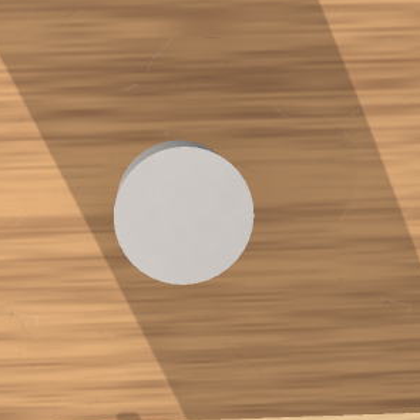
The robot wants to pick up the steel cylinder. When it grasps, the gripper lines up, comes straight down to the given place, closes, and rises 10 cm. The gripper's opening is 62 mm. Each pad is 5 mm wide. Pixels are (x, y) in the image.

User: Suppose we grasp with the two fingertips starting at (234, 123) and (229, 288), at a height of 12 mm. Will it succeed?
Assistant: No
